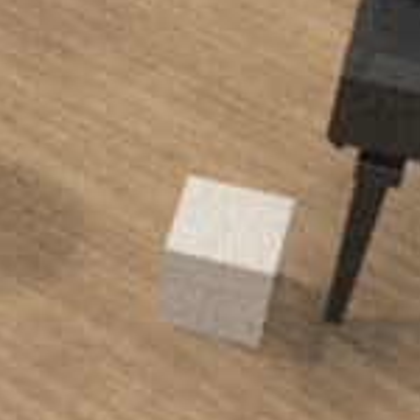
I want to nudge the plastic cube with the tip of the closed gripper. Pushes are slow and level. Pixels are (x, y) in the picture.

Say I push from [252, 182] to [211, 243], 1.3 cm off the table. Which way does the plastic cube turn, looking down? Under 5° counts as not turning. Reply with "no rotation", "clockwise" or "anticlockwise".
anticlockwise
